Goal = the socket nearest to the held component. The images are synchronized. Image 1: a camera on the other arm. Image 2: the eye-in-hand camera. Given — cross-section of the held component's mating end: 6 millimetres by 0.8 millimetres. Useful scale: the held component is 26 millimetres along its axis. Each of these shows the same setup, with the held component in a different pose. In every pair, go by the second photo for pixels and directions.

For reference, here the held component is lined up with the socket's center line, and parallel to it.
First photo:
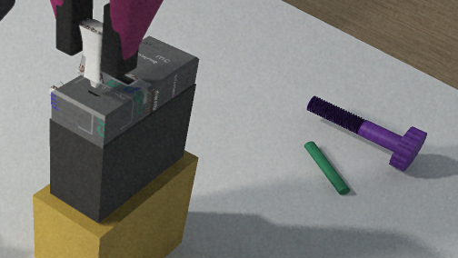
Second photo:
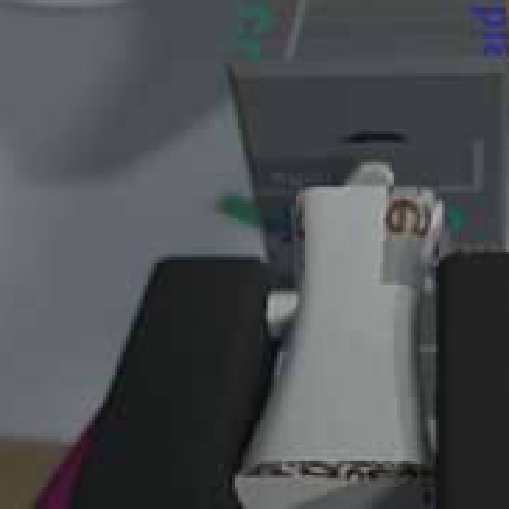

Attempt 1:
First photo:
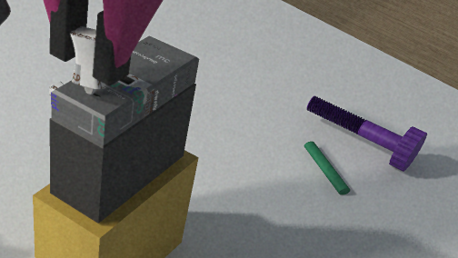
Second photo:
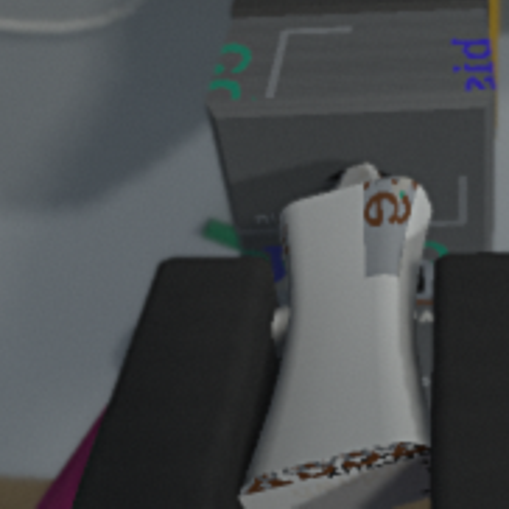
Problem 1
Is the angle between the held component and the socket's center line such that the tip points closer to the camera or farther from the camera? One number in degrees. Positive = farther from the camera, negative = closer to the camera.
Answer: 1
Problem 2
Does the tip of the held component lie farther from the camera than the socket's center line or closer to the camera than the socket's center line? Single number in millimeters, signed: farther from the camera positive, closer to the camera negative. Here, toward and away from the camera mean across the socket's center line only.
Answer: -2.5
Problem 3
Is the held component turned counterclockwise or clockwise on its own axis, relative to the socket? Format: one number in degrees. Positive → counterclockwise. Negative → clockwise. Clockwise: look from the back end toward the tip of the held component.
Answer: 15
